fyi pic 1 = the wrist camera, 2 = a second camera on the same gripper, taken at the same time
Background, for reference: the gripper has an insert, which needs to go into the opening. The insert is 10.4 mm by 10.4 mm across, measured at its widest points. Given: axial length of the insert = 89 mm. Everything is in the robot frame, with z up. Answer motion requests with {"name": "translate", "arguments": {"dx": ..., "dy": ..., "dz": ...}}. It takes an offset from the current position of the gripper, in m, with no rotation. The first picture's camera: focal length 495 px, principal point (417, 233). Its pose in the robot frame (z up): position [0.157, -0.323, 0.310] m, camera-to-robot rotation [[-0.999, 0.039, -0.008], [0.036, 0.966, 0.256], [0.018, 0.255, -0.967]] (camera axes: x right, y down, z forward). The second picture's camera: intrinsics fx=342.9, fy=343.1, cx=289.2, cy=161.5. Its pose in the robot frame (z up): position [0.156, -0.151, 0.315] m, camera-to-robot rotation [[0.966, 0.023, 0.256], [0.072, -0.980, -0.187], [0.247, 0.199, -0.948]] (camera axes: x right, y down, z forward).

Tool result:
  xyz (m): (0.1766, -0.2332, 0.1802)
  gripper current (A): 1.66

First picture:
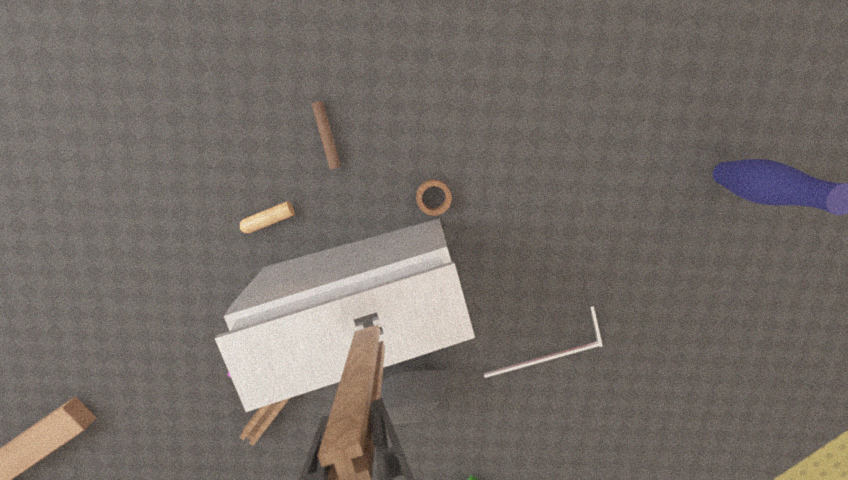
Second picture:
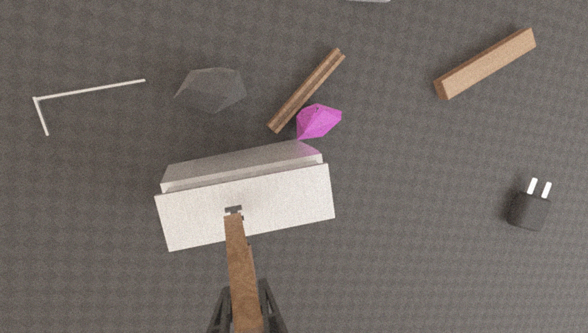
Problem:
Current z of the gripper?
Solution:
0.1802
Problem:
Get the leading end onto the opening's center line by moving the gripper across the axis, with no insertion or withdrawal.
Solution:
{"name": "translate", "arguments": {"dx": 0.0001, "dy": -0.0002, "dz": 0.0000}}
